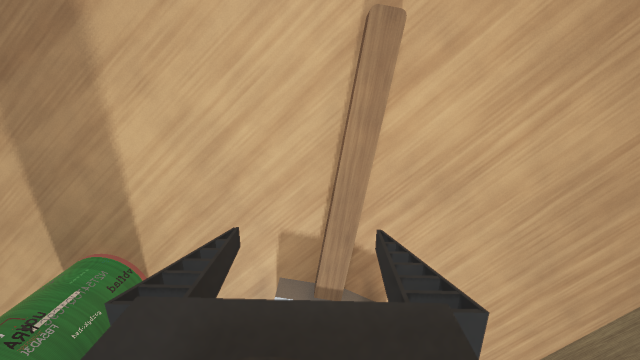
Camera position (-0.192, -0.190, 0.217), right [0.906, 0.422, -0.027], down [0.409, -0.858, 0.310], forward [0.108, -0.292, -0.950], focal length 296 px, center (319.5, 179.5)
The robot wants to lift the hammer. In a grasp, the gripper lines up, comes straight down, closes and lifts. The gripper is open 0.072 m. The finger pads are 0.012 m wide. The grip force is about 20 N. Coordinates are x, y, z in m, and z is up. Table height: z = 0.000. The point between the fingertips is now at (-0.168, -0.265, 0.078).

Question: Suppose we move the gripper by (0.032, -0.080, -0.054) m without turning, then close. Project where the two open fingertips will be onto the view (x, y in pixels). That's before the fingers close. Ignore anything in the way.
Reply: (261, 300) and (352, 302)

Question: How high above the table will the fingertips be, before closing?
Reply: 0.024 m

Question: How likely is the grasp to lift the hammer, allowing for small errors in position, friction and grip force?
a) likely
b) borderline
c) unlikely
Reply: c

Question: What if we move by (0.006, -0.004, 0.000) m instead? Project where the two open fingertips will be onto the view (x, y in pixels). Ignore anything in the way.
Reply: (247, 247) and (382, 250)

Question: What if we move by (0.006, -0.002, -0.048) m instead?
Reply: (266, 208) and (371, 210)

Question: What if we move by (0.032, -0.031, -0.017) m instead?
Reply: (277, 283) and (392, 285)

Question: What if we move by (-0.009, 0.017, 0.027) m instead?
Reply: (215, 227) and (386, 230)

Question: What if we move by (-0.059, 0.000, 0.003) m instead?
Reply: (128, 194) and (271, 196)

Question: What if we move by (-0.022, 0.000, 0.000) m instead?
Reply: (199, 220) and (337, 222)

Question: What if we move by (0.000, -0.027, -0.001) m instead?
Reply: (223, 274) and (352, 277)

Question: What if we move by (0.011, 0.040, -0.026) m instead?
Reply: (294, 166) and (420, 167)
